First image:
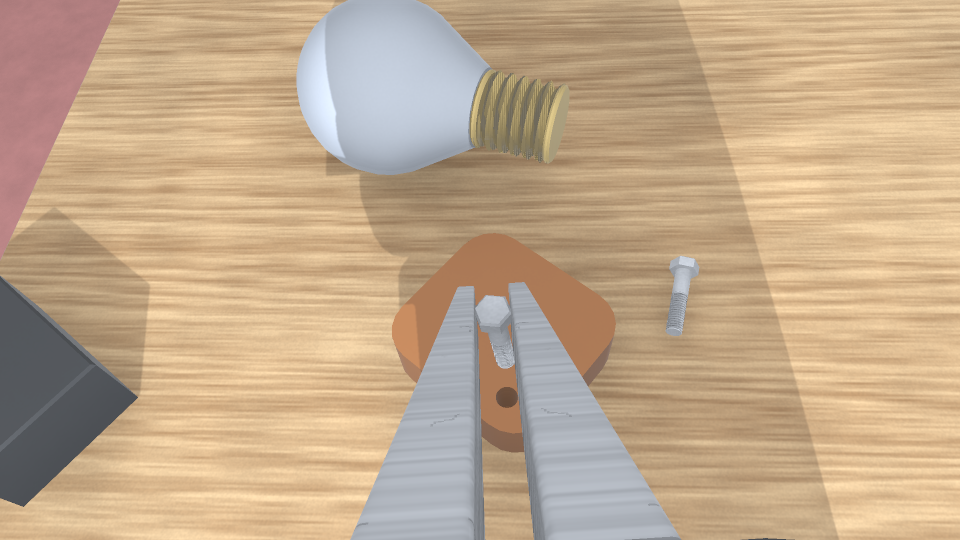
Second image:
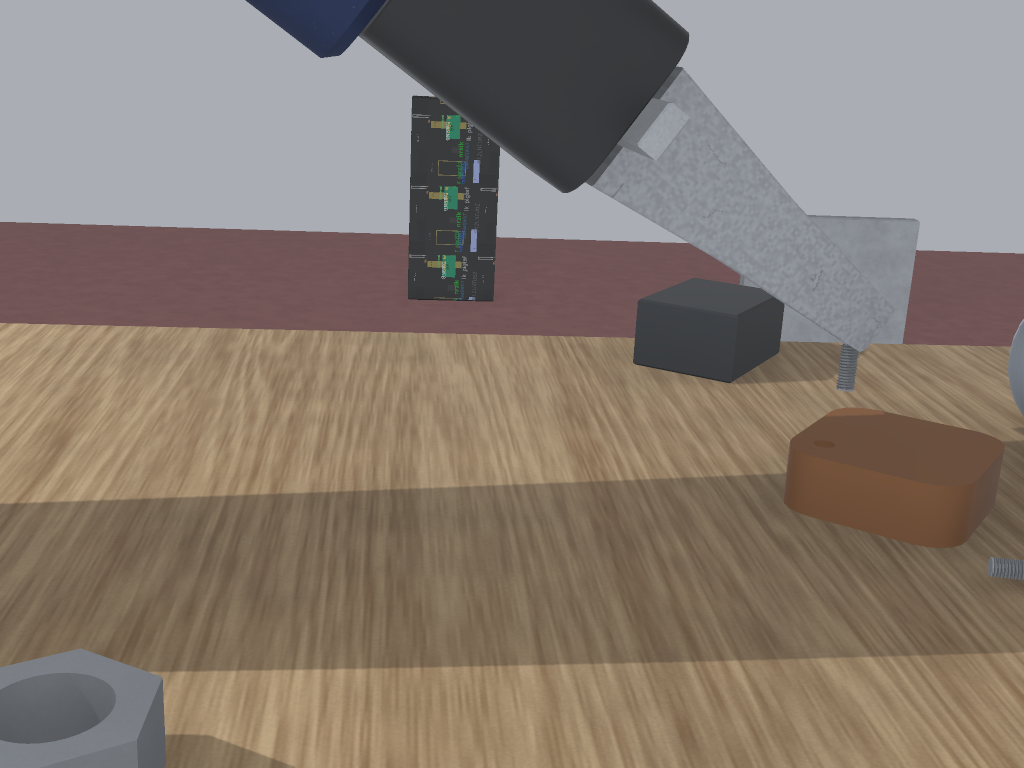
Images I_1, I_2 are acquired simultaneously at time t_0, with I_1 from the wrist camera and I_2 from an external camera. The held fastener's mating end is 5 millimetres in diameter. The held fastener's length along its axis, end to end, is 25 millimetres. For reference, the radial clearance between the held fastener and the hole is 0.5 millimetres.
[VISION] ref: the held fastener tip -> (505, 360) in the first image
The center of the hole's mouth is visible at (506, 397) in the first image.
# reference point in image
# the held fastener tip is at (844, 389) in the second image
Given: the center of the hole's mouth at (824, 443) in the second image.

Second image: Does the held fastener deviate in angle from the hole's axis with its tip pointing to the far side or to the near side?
Near side
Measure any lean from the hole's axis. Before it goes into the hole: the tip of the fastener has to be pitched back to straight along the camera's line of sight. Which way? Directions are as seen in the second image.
Away from the lens
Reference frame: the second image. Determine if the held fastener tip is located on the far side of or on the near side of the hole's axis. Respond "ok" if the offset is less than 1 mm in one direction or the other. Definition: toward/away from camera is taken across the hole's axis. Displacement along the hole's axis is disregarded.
Far side
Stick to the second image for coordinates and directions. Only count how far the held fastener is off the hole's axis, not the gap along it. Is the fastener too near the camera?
No
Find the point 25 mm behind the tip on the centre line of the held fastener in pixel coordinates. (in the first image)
(492, 310)
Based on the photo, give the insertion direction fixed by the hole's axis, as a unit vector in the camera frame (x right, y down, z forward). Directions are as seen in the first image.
[0.05, 0.52, 0.85]
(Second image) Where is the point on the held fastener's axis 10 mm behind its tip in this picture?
(849, 353)
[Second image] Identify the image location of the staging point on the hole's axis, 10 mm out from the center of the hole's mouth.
(828, 409)
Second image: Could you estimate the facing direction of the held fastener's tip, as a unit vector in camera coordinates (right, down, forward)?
[-0.07, 0.98, 0.19]
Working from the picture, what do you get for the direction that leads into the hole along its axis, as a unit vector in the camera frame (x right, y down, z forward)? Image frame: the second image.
[-0.05, 0.96, 0.29]
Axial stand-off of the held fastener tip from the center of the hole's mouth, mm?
16 mm
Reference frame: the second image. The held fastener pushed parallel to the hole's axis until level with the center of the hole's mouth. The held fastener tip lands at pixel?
(837, 444)
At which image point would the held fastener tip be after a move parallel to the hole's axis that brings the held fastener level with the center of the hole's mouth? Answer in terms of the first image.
(506, 383)
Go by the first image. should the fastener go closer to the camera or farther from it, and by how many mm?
closer to the camera, 4 mm
